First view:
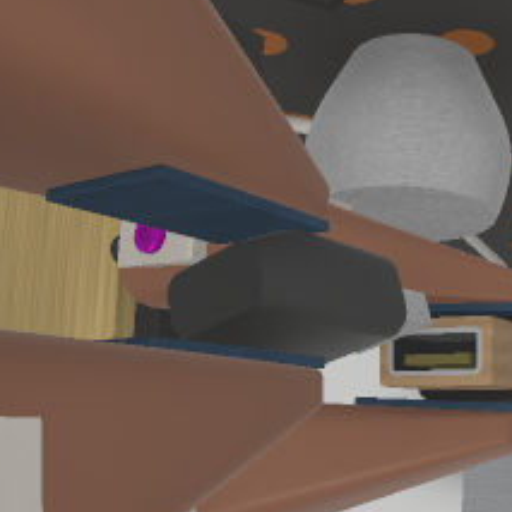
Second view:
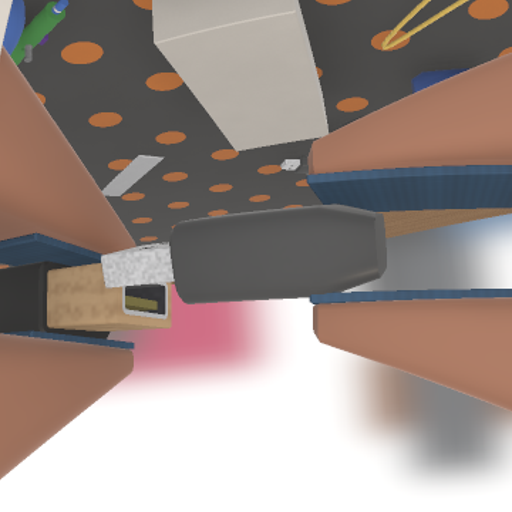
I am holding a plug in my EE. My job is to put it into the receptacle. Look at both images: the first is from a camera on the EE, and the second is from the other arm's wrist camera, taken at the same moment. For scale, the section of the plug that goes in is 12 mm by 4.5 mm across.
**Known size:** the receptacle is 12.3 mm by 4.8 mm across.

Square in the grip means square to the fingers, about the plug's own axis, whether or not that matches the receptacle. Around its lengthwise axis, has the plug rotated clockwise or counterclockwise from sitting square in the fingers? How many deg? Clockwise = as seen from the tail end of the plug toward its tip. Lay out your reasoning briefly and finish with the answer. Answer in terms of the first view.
Across its tip, its midline runs from x=387, y=308 to x=395, y=339
Square in the fingers, that would run from x=391, y=307 to x=390, y=340
So it's rolled about 17° counterclockwise
So: 17° counterclockwise

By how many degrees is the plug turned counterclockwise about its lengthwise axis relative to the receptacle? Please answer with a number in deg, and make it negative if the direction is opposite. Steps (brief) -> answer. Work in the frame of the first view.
Across its tip, its midline runs from x=387, y=308 to x=395, y=339
Matched to the receptacle, that would run from x=391, y=307 to x=390, y=340
So it's rolled about 17° counterclockwise
So: 17

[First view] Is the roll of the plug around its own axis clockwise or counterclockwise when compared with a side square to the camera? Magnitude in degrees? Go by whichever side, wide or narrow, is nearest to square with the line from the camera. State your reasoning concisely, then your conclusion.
Across its tip, its midline runs from x=387, y=308 to x=395, y=339
Square to the camera, that would run from x=394, y=307 to x=387, y=340
So it's rolled about 29° counterclockwise
So: 29° counterclockwise

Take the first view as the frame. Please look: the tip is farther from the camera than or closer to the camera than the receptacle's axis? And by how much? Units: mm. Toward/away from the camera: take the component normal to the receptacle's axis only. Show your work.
The first view: tip at x=391, y=324, receptacle at x=434, y=351
The second view: tip at x=124, y=265, receptacle at x=146, y=296
Let g be the gap along the axis, d the offset away from the first view's camera, and s the offset downward in the first view
s ≈ -2.6 mm
In the first view it looks 6.3 mm out along the axis: 0.47 g + 0.88 d + 0.02 s = 6.3
In the second view it looks -2.8 mm out along the axis: 0.86 g - 0.48 d - 0.16 s = -2.8
Solving: g = 0.2 mm, d = 7.1 mm
So: 7.1 mm farther
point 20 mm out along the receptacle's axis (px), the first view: x=351, y=338
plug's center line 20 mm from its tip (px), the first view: x=304, y=307
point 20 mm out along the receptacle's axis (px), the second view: x=271, y=287
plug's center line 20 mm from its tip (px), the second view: x=256, y=252
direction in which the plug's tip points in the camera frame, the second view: [-0.94, 0.00, 0.33]
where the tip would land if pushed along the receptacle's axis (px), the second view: x=123, y=265
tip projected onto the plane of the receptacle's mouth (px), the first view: x=391, y=324
